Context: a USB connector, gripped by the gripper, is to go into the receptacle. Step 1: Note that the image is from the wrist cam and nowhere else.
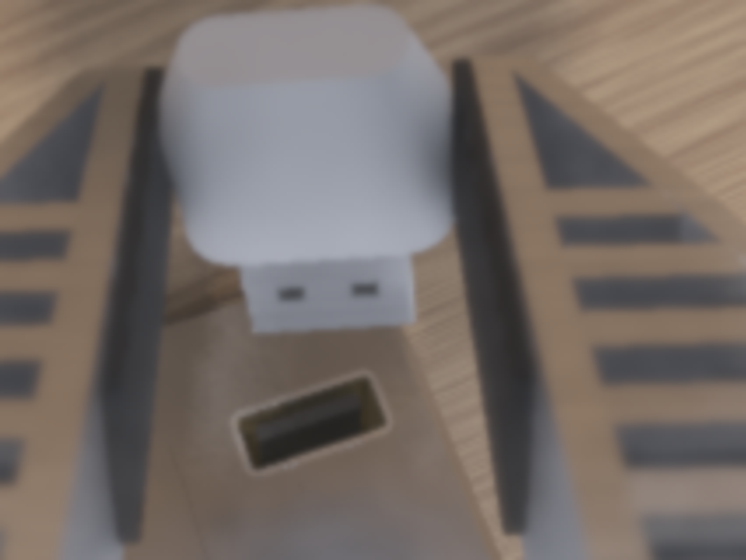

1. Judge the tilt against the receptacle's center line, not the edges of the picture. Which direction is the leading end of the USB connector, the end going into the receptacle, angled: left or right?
right
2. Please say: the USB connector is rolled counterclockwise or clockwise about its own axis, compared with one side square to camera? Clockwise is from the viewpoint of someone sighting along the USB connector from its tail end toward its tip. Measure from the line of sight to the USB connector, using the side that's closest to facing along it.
clockwise
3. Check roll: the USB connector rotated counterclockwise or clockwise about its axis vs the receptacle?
clockwise
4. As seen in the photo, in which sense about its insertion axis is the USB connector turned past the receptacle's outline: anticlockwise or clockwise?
clockwise
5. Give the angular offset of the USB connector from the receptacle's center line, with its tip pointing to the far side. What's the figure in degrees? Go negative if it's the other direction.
-3
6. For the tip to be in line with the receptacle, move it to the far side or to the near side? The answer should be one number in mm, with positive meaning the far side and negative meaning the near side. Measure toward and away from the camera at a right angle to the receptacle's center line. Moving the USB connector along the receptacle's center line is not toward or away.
+1.5
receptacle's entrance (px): (311, 422)
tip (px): (333, 303)
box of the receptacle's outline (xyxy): [234, 374, 389, 472]
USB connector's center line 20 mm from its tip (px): (309, 152)
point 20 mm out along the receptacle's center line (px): (308, 324)
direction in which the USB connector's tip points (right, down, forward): [0.10, 0.64, 0.76]
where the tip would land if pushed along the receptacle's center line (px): (334, 438)
